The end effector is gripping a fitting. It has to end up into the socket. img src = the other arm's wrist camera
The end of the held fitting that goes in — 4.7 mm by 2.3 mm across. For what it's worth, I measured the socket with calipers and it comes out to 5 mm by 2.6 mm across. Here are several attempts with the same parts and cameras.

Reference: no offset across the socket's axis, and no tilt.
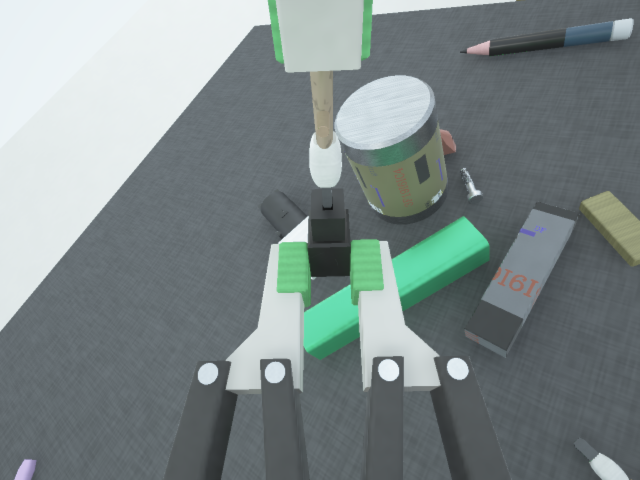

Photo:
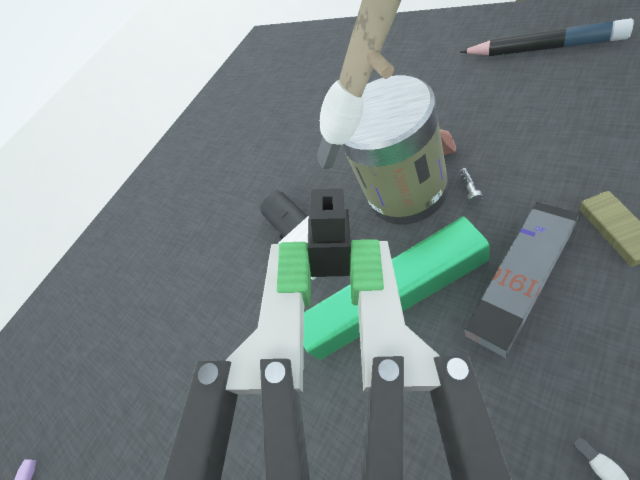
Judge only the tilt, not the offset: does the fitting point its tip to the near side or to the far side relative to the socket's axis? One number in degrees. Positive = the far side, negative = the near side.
-3
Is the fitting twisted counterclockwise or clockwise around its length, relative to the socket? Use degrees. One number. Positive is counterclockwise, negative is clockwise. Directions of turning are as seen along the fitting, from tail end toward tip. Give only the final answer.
22
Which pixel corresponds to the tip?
(323, 164)
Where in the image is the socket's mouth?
(327, 203)
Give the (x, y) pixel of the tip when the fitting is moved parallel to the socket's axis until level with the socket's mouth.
(324, 195)

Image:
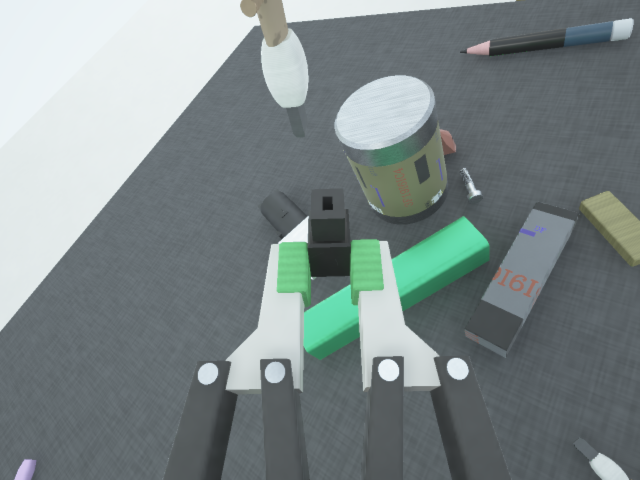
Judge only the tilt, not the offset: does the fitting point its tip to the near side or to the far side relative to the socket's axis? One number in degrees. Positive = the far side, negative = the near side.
1
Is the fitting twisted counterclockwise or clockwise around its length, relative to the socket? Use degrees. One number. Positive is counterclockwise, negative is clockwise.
-7
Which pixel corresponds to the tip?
(302, 132)
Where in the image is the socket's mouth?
(327, 203)
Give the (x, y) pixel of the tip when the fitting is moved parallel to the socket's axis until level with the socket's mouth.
(309, 202)
